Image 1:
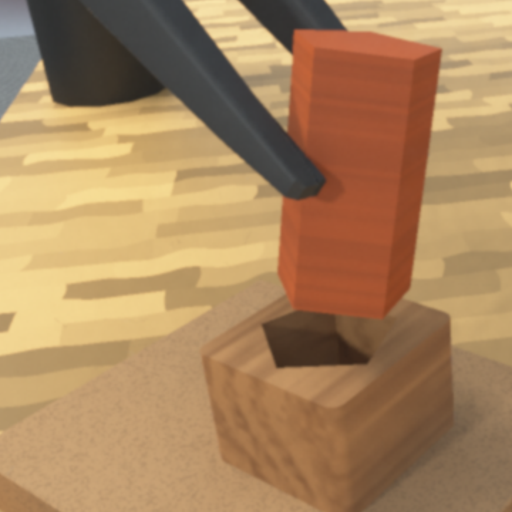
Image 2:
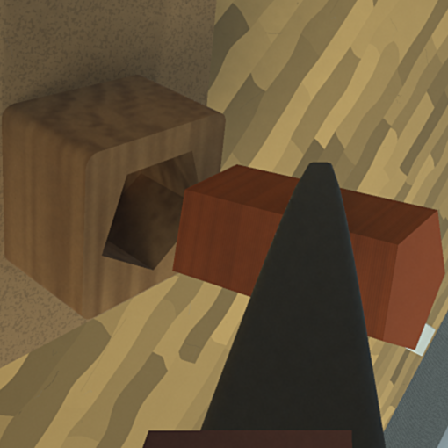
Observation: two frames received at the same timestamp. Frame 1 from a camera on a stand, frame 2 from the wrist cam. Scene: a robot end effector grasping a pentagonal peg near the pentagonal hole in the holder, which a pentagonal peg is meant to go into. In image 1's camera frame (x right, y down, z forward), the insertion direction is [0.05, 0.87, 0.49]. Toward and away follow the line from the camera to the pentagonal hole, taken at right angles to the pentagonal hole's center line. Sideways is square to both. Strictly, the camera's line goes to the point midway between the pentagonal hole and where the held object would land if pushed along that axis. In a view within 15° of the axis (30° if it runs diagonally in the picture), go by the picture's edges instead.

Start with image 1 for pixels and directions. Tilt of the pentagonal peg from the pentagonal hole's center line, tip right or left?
Left
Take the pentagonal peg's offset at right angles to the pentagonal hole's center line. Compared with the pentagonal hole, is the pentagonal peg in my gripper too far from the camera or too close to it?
It's too close to the camera.
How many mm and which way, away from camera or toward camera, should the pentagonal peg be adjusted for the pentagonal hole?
4.2 mm away from the camera.
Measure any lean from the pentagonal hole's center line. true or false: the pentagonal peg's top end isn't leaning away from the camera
false
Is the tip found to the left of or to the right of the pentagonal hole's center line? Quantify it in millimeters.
4.5 mm right
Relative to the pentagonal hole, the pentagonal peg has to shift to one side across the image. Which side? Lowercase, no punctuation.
left
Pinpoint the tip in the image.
[342, 289]
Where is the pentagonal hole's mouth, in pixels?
[327, 332]
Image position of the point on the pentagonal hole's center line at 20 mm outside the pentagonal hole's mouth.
[318, 256]
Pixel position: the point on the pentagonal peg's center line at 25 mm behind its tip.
[353, 182]
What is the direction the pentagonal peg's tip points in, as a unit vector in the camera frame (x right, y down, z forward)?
[-0.12, 0.91, 0.39]
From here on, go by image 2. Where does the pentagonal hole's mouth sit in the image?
[157, 212]
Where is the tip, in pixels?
[214, 225]
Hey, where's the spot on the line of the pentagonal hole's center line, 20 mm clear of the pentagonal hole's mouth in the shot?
[216, 247]
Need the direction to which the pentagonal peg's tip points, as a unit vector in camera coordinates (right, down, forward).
[-0.86, -0.14, 0.49]
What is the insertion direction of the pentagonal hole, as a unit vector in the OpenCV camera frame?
[-0.80, -0.34, 0.49]
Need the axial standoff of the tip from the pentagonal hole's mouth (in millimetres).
13.4
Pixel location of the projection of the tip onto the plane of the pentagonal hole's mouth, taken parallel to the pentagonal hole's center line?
[176, 203]
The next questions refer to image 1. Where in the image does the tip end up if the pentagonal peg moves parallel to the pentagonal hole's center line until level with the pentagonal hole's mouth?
[347, 340]
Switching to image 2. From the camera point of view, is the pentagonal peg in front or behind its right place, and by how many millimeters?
Behind, 4.7 mm
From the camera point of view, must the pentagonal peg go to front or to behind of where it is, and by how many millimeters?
To front, 4.7 mm
